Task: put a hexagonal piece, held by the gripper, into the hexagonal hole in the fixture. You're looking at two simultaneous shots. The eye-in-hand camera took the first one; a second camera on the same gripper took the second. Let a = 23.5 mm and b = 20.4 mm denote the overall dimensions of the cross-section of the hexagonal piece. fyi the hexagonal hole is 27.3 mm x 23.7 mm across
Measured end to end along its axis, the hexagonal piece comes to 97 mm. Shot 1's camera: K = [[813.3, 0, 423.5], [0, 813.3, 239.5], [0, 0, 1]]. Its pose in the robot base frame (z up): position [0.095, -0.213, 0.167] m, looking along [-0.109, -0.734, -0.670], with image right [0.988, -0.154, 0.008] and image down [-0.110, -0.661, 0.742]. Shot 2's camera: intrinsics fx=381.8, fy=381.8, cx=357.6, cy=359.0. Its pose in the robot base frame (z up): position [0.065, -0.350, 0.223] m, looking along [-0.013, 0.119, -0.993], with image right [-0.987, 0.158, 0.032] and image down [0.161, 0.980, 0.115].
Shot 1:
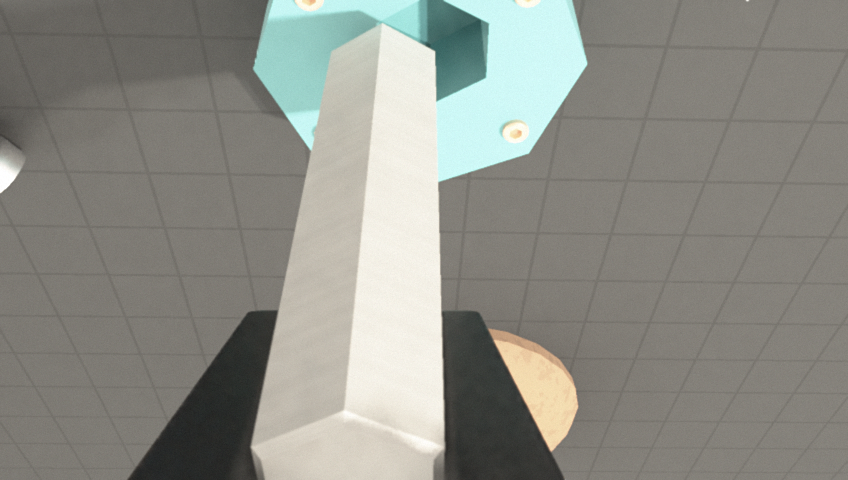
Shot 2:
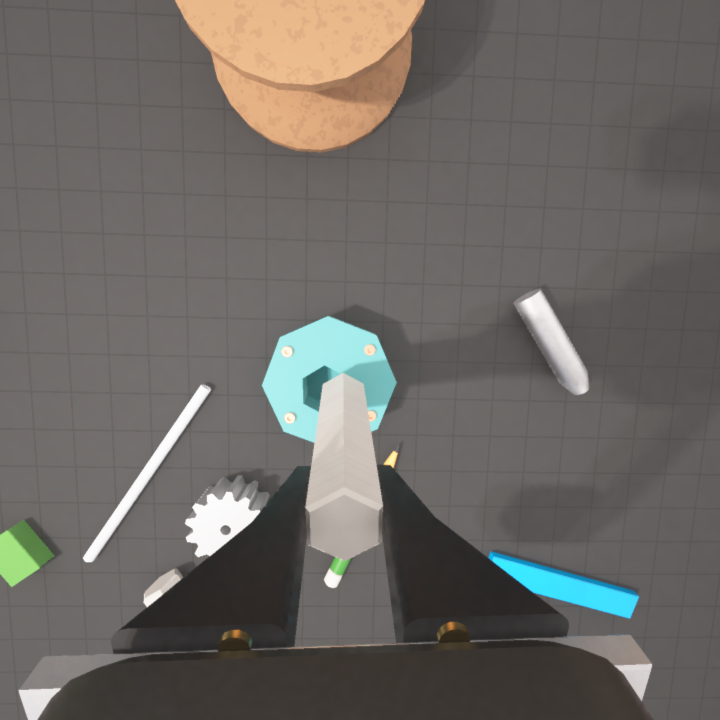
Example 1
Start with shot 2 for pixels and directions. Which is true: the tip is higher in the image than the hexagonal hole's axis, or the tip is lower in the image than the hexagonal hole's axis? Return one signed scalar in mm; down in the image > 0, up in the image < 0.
0

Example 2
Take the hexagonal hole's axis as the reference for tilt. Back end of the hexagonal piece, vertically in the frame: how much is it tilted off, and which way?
9.6°, down

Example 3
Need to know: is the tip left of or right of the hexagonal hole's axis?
right

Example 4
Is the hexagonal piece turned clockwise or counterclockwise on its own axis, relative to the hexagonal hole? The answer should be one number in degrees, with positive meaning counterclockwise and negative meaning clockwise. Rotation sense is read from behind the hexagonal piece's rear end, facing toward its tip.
-0.8

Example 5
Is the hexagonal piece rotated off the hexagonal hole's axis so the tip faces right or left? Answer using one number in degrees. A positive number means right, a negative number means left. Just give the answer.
-0.5
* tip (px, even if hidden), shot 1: [384, 75]
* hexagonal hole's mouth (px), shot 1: [431, 52]
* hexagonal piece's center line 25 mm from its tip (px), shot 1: [378, 140]
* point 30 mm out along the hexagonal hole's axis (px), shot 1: [433, 147]
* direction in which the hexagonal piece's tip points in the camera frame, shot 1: [0.00, -0.62, 0.78]
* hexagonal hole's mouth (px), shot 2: [325, 390]
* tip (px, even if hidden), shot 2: [343, 394]
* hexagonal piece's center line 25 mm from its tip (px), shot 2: [343, 414]
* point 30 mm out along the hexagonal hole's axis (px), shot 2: [321, 403]
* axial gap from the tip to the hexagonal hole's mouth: 8 mm
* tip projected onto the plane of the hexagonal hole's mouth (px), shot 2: [343, 390]
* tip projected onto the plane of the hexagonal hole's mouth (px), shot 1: [385, 51]

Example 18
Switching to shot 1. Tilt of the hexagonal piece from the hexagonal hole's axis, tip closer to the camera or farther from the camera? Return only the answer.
farther

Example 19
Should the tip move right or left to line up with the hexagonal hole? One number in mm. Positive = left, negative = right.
-10

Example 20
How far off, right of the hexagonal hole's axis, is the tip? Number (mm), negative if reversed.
-10
